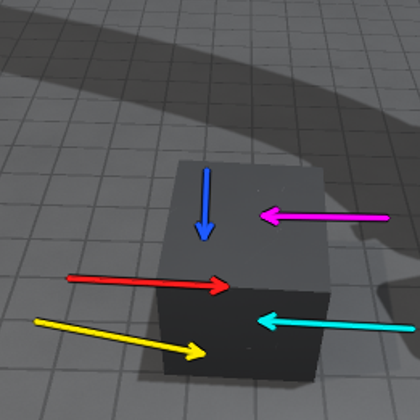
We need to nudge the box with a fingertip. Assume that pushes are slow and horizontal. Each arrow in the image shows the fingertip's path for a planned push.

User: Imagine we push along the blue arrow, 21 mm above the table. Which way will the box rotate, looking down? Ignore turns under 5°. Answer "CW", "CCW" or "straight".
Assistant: CCW
